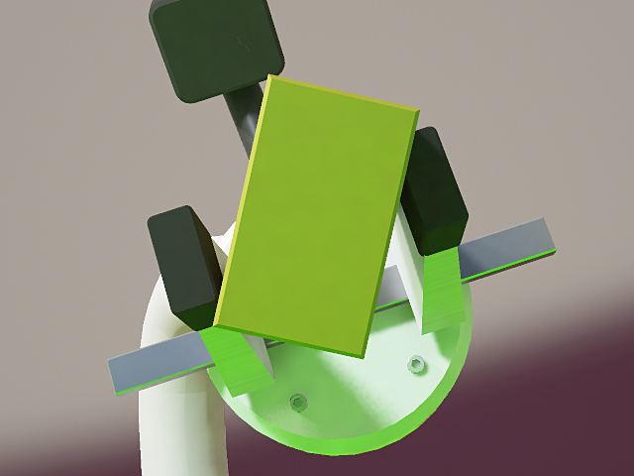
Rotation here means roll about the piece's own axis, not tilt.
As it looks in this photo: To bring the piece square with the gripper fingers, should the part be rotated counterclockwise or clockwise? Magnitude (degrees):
counterclockwise, 31°
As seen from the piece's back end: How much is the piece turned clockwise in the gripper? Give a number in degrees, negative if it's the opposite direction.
-31
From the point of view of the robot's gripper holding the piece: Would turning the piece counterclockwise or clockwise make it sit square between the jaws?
clockwise
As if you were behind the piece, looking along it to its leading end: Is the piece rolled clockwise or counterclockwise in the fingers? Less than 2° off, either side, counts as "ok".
counterclockwise
